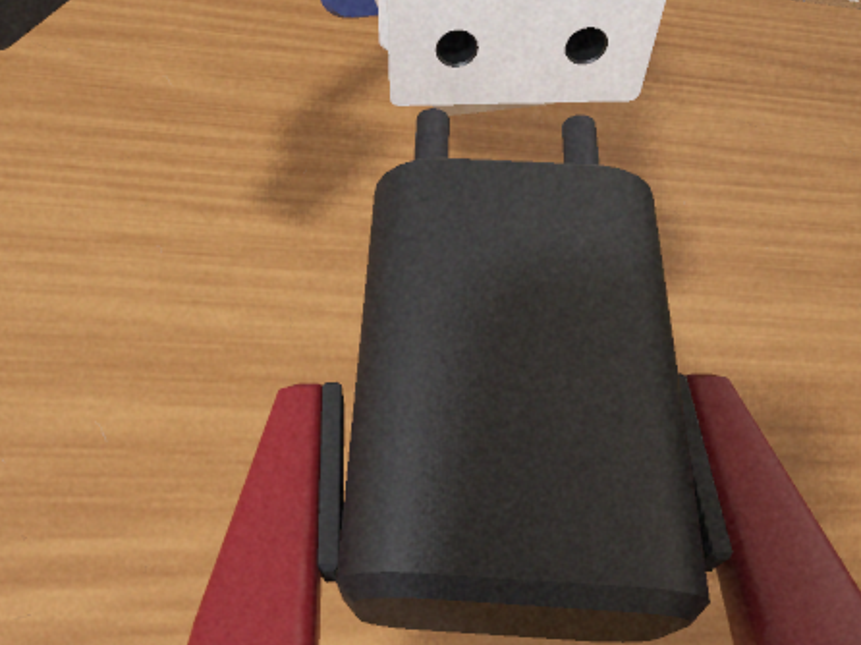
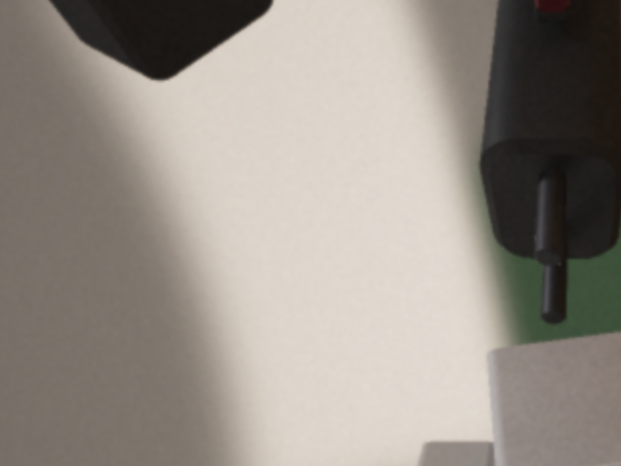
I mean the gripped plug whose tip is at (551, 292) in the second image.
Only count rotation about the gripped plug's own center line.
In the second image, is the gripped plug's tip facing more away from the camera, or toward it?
Toward
